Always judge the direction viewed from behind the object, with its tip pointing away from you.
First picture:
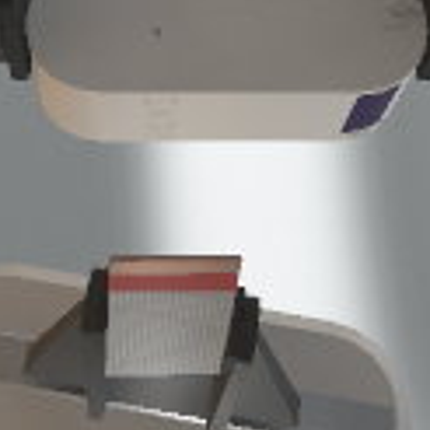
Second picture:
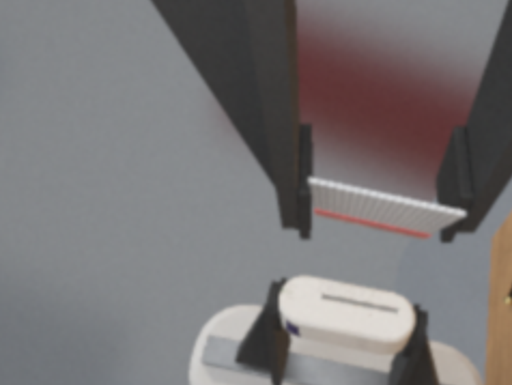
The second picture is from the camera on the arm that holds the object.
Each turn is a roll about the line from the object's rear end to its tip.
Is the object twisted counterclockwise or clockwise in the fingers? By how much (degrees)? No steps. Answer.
clockwise, 11.7°

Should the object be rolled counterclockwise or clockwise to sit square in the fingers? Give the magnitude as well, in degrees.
counterclockwise, 11.7°

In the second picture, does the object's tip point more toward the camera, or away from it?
away
